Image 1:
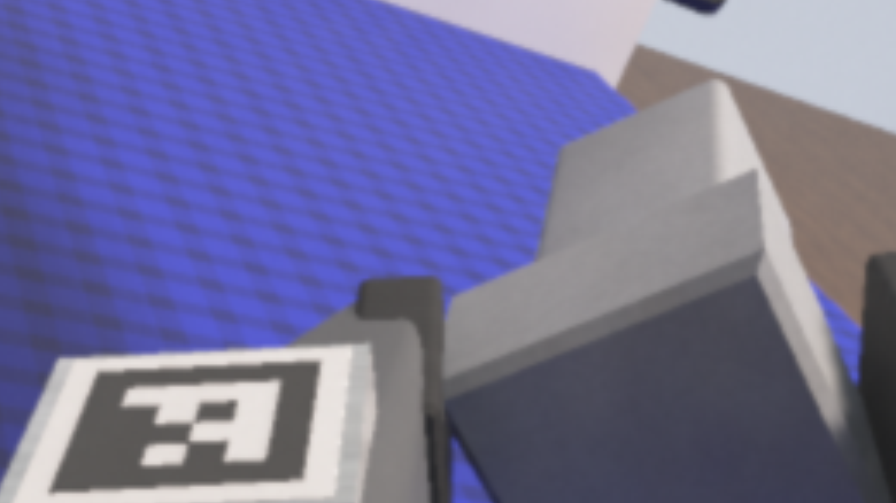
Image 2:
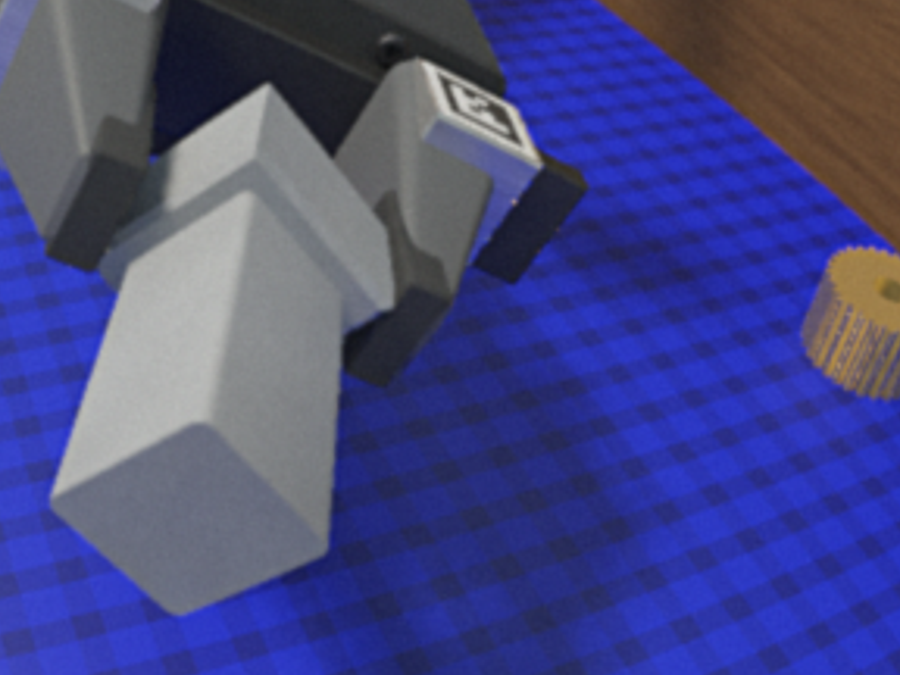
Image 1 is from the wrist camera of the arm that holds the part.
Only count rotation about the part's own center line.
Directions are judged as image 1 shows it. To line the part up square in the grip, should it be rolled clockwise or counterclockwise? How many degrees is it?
Clockwise, 25°
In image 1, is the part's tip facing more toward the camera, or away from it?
Away
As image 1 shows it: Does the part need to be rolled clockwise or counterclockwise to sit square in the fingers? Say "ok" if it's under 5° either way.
Clockwise
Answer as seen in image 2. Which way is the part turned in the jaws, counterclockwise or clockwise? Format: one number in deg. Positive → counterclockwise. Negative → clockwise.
-25
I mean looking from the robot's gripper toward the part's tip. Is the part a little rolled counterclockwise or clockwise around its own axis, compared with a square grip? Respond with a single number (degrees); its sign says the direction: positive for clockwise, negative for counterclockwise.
-25
